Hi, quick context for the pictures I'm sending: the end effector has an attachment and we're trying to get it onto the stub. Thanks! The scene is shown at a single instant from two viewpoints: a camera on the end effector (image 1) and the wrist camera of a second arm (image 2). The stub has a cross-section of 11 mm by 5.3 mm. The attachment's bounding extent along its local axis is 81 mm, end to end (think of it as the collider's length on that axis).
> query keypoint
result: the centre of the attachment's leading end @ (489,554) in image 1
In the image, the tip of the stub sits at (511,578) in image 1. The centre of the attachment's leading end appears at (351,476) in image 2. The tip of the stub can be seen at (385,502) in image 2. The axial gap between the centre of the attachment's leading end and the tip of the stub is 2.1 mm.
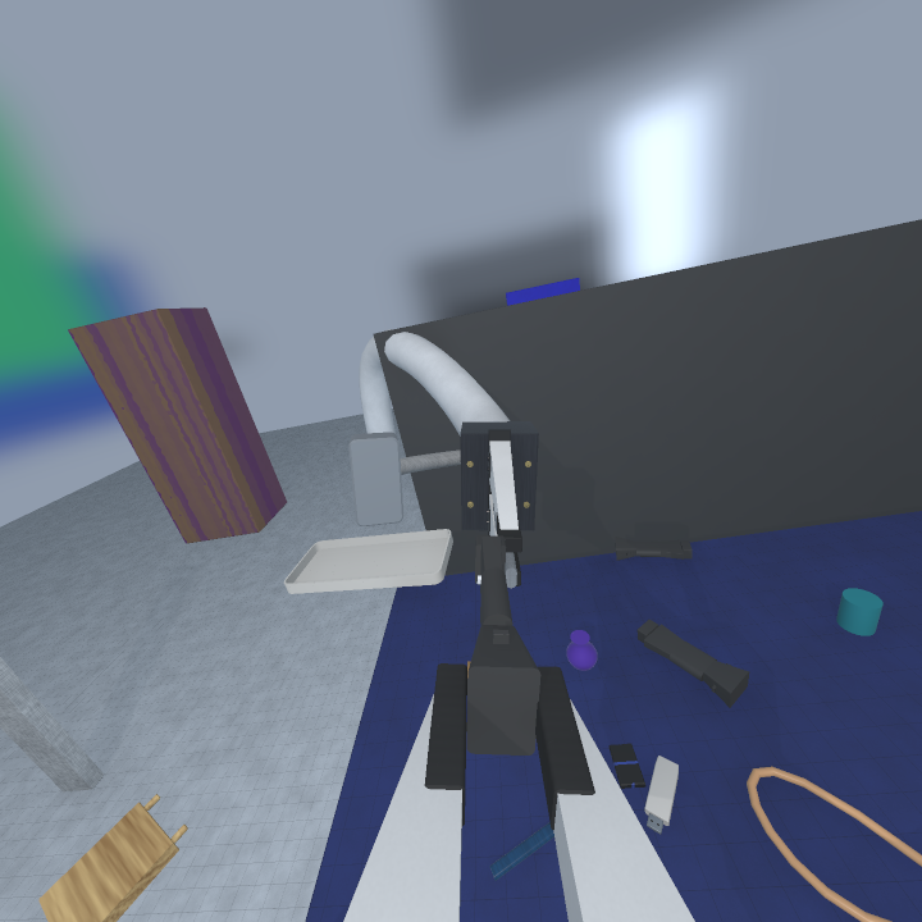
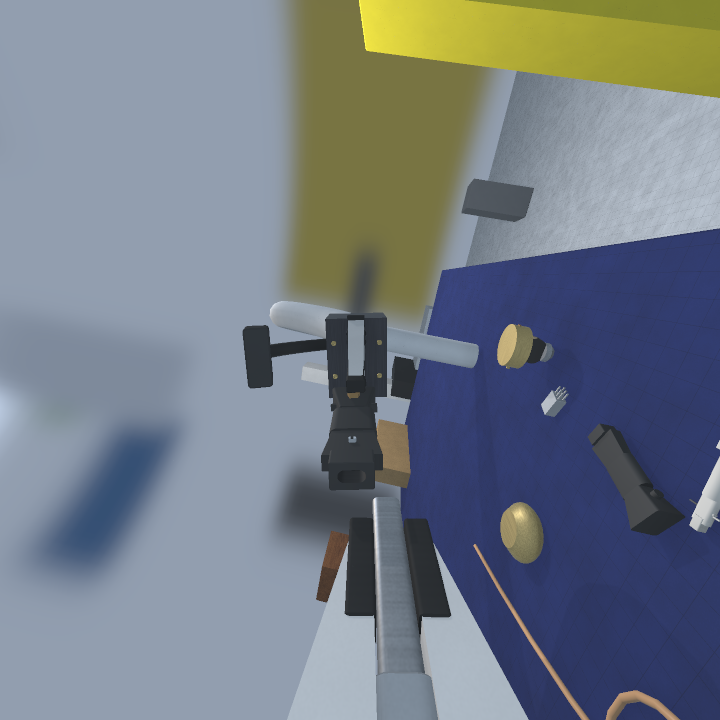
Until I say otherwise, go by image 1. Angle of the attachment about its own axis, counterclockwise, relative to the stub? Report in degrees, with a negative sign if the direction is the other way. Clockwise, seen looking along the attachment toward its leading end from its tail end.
-1
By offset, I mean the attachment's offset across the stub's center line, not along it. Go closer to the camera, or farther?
Farther.
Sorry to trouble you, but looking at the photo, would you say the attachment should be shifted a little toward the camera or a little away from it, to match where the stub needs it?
away
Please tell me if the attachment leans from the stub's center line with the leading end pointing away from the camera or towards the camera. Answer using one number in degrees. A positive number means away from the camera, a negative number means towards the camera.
1
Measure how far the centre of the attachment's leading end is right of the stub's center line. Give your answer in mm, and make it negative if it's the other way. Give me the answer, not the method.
-9
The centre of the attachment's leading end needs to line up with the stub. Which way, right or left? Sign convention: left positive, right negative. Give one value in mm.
-9
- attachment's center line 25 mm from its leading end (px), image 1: (492,585)
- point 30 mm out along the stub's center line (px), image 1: (517,621)
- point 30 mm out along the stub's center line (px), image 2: (382,459)
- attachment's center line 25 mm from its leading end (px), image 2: (352,444)
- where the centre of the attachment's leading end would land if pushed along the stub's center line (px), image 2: (351,480)
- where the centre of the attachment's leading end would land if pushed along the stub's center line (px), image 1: (489,551)
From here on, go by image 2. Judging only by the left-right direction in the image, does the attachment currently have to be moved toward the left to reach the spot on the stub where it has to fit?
No
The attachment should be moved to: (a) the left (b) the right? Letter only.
b
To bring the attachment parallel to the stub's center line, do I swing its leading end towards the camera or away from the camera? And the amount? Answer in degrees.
1 degree away
